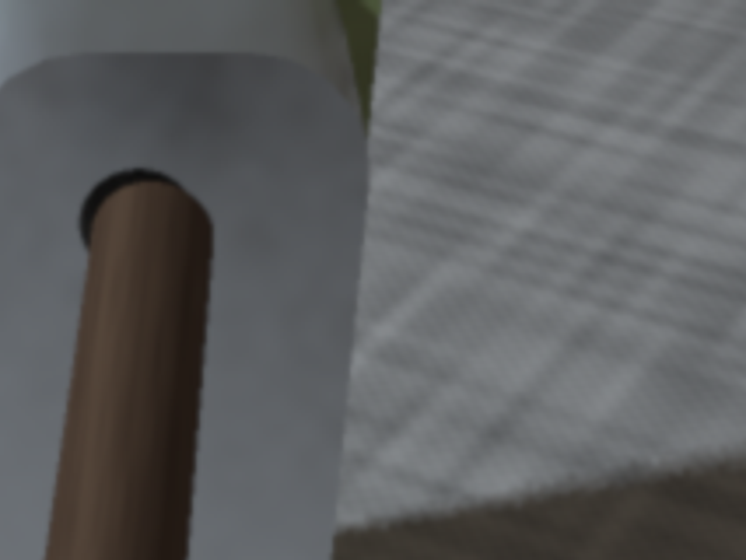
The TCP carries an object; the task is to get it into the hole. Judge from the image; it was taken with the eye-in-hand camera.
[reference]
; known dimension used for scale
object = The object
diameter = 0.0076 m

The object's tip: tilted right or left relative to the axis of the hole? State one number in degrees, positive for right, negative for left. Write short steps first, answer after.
Tip at (153, 235)
20 mm back along its center line: (129, 449)
If it were straight, that would be at (159, 413)
The difference has a component of 31.8 px left
At about 17.96 px/mm, that's 31.8 / 17.96 = 1.8 mm
Its tail end leans asin(1.8 / 20) = 5° that way, so its tip points right
Answer: 5
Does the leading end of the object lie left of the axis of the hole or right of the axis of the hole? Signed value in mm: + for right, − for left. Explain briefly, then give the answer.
Tip at (153, 235), hole at (138, 224)
Gap along the axis ≈ 8.6 mm
Pushed straight in, it lands at (151, 171)
Its miss has a component of 14.6 px right
Scale that way ≈ 15.11 px/mm
Offset = 14.6 / 15.11 = 1.0 mm
Answer: 1.0
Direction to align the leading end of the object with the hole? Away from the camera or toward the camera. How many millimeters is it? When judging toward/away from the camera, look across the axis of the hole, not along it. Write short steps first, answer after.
Tip at (153, 235), hole at (138, 224)
Gap along the axis ≈ 8.6 mm
Pushed straight in, it lands at (151, 171)
Its miss has a component of 52.8 px toward the camera
Scale that way ≈ 14.15 px/mm
Offset = 52.8 / 14.15 = 3.7 mm
Answer: 3.7 mm away
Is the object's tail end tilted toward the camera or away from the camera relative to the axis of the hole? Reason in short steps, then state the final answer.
If it were straight, the object would be seen about 28° from end-on
It's seen about 35° from end-on
Its tail end leans 35 - 28 = 7° away from the camera, so its tip points toward the camera
Answer: away
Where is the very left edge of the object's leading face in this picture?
(92, 234)
